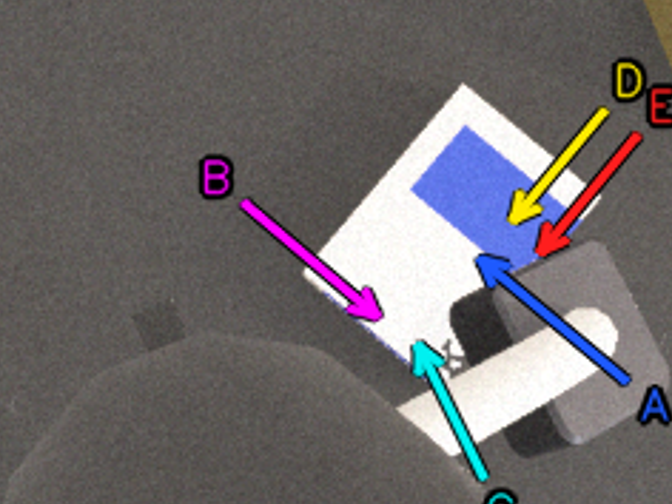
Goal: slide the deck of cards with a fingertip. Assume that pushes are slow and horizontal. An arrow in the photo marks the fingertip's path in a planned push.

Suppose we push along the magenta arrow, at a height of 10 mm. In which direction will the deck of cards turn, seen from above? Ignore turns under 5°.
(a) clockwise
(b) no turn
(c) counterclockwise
c
